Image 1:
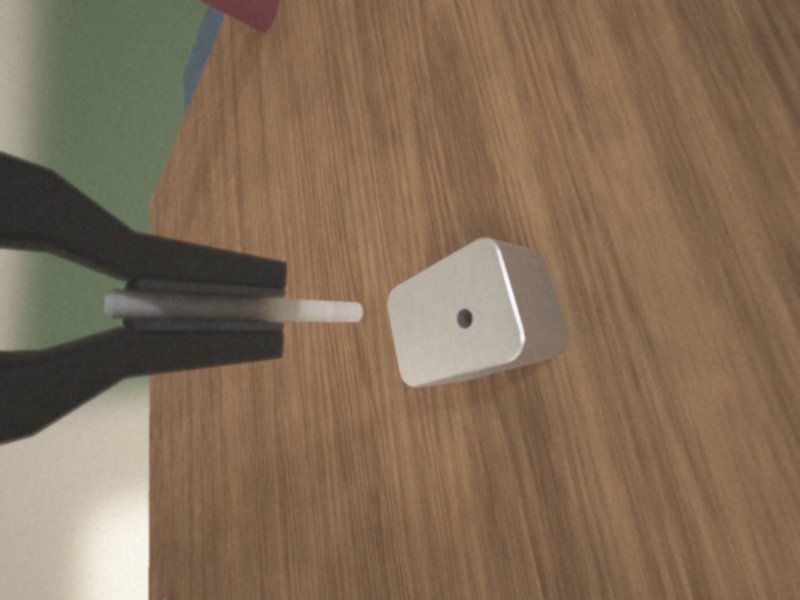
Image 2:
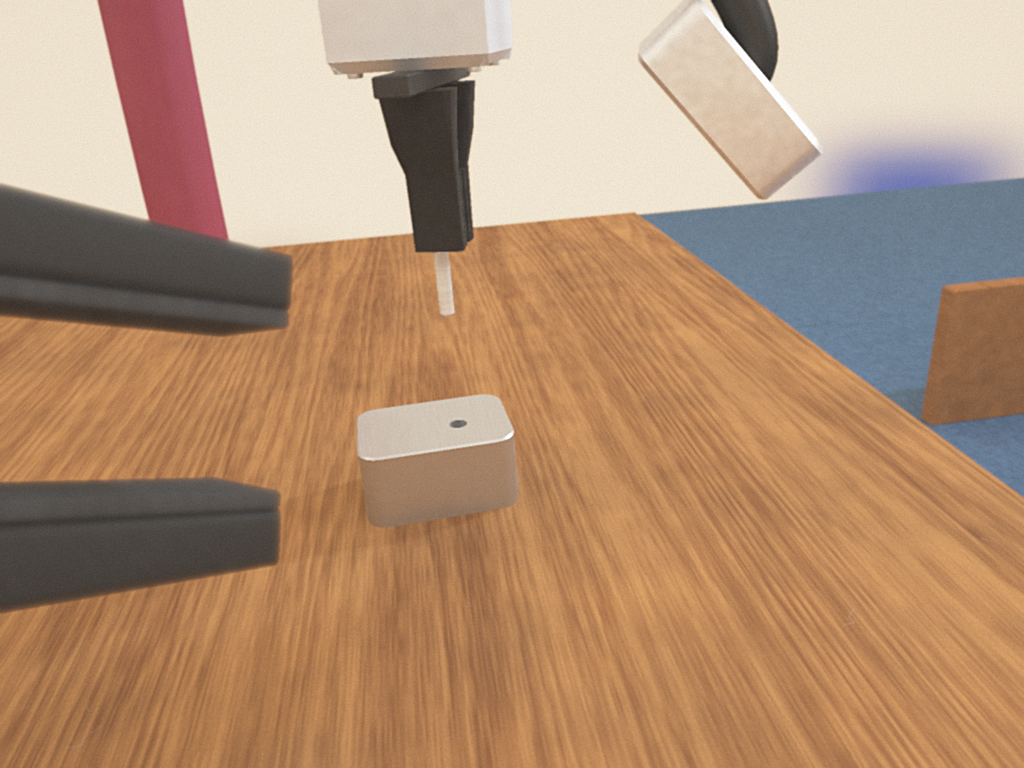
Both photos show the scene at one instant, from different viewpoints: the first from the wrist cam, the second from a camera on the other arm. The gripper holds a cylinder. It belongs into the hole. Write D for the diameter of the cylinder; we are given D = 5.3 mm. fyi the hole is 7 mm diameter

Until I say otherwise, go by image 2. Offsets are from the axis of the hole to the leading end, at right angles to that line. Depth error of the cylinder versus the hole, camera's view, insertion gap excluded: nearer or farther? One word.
farther
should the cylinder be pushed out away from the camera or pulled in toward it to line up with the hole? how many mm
pulled in toward the camera, 1 mm
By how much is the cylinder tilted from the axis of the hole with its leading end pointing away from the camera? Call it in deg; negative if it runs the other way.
0
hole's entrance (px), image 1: (464,318)
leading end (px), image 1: (359,312)
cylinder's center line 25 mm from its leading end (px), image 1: (269,309)
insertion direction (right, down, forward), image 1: [0.75, 0.05, 0.66]
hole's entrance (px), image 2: (458,423)
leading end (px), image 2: (447,314)
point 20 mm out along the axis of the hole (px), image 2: (453,376)
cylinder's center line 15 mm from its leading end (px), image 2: (443,275)
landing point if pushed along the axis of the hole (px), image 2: (458,422)
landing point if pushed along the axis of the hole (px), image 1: (464,316)
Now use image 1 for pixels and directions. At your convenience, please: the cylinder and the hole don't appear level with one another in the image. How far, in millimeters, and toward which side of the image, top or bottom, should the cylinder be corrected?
Toward the bottom, 1 mm
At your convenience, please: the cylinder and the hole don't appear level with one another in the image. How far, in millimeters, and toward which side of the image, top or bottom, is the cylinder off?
Toward the top, 1 mm
